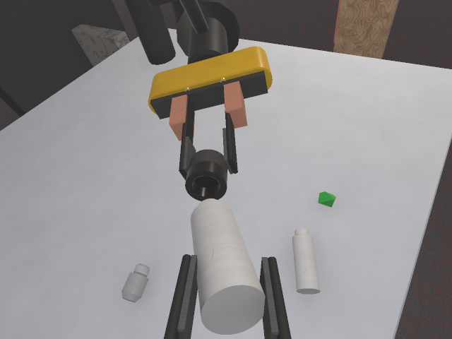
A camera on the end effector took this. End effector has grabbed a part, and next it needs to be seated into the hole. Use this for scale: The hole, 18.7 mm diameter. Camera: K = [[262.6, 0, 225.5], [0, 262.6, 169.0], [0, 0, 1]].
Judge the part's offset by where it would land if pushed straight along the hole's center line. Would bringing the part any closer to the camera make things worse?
No

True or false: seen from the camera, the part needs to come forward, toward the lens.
True

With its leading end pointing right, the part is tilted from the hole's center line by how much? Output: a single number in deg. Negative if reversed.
-10

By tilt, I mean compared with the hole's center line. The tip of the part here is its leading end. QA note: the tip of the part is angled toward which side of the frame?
Left

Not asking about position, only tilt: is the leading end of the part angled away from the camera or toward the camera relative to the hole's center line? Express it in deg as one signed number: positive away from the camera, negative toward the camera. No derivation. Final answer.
17

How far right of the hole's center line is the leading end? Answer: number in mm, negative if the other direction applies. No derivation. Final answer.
4.2

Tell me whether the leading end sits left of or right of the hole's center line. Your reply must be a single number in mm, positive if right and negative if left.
4.2

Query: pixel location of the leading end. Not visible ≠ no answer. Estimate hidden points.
(209, 210)

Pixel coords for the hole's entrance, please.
(205, 187)

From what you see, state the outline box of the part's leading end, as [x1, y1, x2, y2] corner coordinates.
[196, 198, 222, 221]

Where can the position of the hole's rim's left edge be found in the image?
(192, 186)

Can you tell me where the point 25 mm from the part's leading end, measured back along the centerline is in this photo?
(215, 234)

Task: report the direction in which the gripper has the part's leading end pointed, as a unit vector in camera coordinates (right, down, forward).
[-0.18, -0.38, 0.91]

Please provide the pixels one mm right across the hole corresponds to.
1.5

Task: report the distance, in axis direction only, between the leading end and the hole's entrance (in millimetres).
18.2 mm

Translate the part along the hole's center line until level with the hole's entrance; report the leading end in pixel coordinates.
(211, 190)

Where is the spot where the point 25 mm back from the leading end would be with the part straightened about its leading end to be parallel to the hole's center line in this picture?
(206, 244)

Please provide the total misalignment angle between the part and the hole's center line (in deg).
20°
